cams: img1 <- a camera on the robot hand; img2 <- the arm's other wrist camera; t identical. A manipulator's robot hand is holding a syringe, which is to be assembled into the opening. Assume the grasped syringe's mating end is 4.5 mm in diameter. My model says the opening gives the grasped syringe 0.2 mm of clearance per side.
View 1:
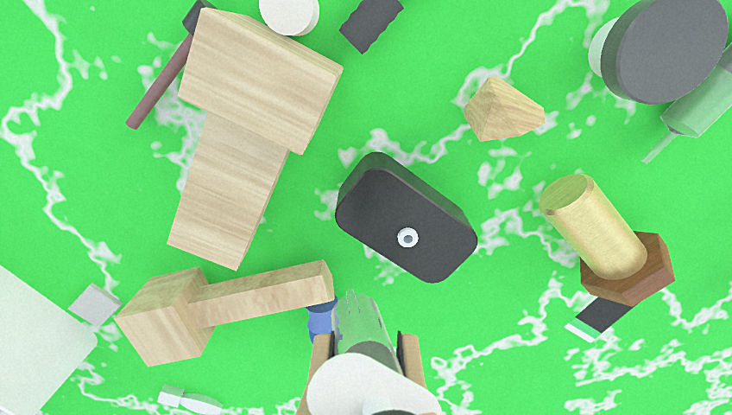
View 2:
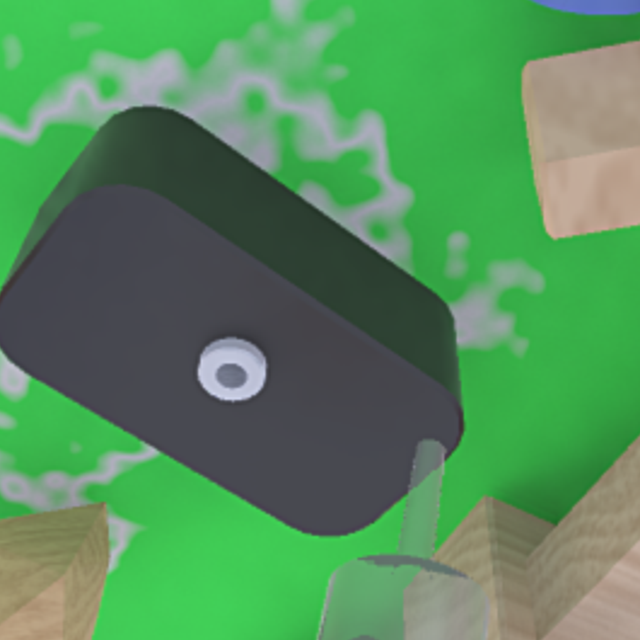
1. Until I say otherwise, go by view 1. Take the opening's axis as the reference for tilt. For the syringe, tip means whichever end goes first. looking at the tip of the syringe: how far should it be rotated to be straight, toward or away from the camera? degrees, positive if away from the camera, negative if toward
-13.1°

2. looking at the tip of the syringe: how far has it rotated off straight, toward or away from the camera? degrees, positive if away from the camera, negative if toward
+13.1°

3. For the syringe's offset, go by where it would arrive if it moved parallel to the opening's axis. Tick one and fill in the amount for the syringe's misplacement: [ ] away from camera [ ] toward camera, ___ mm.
Away from camera, 9.2 mm

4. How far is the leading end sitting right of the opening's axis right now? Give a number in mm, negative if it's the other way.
-29.1

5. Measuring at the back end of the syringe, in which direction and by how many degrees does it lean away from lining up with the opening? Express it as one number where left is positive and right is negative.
-9.1°

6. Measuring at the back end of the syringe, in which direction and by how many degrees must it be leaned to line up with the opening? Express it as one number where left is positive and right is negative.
+9.1°
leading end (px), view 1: [349, 292]
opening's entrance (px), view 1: [408, 239]
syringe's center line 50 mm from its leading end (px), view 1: [365, 360]
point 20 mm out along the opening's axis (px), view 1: [412, 261]
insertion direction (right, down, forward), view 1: [0.00, -0.42, 0.91]
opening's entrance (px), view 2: [231, 376]
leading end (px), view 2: [431, 448]
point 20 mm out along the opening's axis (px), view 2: [216, 464]
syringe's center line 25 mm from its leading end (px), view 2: [404, 627]
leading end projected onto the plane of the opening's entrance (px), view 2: [423, 323]
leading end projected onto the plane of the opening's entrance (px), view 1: [352, 258]
